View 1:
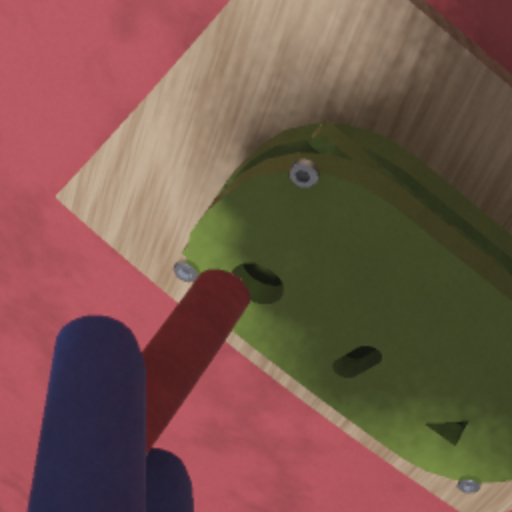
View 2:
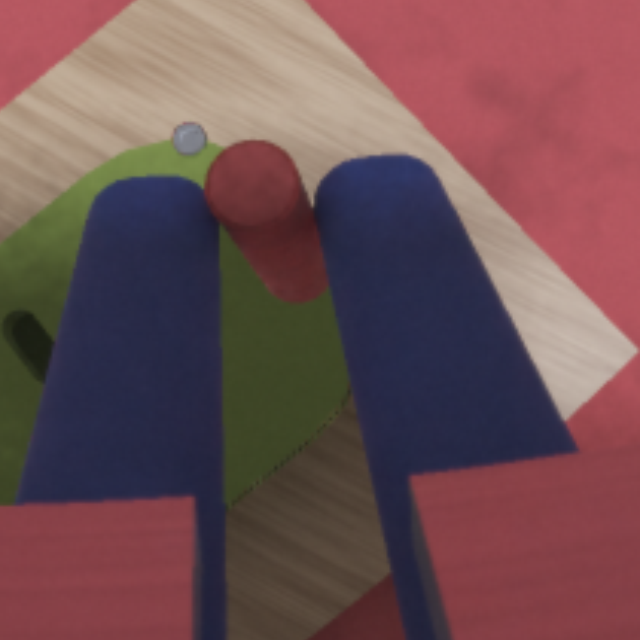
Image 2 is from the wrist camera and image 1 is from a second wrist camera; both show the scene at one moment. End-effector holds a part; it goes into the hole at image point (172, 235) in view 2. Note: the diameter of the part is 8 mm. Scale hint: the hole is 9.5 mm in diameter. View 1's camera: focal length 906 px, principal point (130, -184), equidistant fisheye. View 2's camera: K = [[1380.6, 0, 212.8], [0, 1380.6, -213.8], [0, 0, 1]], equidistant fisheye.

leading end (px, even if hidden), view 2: (297, 268)
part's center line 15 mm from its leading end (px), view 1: (173, 361)
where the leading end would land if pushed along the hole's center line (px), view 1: (277, 202)
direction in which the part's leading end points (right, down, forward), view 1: [0.50, -0.26, 0.82]
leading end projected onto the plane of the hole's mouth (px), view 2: (312, 290)
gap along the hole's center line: 20.5 mm

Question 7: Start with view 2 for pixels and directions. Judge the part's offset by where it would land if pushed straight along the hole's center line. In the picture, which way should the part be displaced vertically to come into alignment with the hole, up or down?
Up

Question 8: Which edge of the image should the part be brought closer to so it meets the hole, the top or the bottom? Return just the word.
top
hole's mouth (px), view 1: (256, 283)
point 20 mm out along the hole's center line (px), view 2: (140, 206)

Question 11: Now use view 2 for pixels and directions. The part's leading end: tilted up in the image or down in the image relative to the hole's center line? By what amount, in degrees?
down, 2.4°
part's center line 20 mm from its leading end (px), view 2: (277, 232)
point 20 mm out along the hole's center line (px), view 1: (207, 366)
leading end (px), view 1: (225, 288)

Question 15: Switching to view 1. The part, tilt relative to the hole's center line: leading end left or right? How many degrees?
right, 1.8°

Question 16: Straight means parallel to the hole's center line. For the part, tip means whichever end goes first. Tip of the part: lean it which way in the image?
Left

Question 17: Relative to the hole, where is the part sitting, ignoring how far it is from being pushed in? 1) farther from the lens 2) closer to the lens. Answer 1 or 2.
2

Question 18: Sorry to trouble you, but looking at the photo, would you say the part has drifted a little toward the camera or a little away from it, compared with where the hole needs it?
toward
